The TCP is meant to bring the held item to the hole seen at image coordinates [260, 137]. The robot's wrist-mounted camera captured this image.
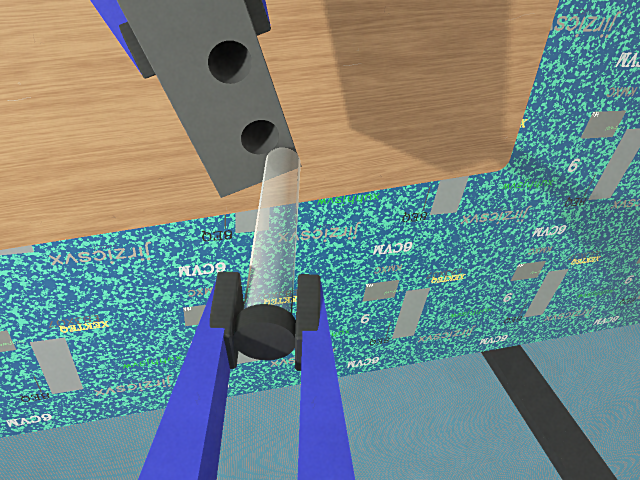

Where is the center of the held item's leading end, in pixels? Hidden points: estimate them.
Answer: (283, 161)
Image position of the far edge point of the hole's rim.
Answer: (266, 152)
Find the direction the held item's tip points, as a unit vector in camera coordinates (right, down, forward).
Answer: [0.01, -0.67, 0.74]
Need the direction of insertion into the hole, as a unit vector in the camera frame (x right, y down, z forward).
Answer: [-0.26, -0.66, 0.71]
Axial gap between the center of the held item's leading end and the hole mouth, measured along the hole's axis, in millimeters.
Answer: 1.7 mm
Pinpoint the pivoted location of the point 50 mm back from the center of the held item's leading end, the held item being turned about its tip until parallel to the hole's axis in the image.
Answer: (321, 254)
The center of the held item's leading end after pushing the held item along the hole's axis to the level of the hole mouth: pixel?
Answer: (282, 158)
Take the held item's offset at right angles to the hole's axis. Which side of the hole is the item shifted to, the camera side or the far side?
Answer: The far side, 11.5 mm.
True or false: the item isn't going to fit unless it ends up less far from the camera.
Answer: True
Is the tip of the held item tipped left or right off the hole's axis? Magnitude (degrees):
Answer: Right, 15°
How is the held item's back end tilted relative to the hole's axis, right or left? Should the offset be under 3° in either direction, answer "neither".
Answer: Left
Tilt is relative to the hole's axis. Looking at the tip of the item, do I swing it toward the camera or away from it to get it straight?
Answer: Toward
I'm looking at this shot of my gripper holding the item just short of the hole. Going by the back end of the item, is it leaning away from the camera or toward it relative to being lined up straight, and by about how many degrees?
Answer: Toward the camera, 5°
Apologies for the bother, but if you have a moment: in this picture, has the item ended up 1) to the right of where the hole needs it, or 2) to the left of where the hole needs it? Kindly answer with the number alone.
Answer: 1
